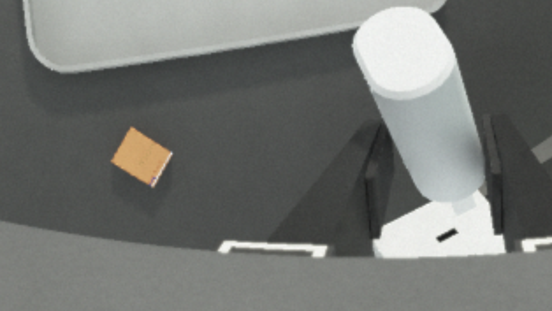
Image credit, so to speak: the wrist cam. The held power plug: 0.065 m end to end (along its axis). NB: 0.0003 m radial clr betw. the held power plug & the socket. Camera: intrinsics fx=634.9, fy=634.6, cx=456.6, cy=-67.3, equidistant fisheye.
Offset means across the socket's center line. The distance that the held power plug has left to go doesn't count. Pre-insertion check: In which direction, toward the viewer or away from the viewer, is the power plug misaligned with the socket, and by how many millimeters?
Away from the viewer, 2 mm
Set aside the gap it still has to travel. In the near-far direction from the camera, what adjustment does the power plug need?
Move it nearer the camera.
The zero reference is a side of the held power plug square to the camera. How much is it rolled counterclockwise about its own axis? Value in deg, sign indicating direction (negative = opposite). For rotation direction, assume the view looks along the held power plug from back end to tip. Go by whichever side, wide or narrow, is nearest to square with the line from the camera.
7
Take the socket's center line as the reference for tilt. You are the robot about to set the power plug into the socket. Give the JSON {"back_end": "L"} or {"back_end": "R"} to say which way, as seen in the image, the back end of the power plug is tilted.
{"back_end": "L"}
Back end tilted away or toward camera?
toward
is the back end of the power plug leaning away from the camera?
no
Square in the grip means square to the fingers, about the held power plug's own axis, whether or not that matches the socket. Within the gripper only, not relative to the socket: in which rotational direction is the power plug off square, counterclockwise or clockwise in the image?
Counterclockwise
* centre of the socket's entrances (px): (457,248)
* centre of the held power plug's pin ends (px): (456,193)
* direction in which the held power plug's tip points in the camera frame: [0.18, 0.78, 0.59]
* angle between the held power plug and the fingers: 55°
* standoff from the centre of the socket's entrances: 30 mm
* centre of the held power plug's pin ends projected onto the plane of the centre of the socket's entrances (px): (459,244)
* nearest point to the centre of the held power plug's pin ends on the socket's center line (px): (454,198)
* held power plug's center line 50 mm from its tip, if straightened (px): (450,72)
